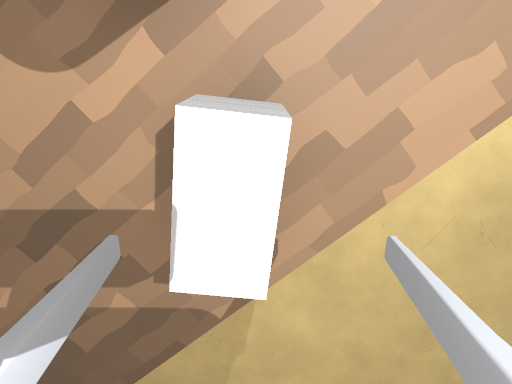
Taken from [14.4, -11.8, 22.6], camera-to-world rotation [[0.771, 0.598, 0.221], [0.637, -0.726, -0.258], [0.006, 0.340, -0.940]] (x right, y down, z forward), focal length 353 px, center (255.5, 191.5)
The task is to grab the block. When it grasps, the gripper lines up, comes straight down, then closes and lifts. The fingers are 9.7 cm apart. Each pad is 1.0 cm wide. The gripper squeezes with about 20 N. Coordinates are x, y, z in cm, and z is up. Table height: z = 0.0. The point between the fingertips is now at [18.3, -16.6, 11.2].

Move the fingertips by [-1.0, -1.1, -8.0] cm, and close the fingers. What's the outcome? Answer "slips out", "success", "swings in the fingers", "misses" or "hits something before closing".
success
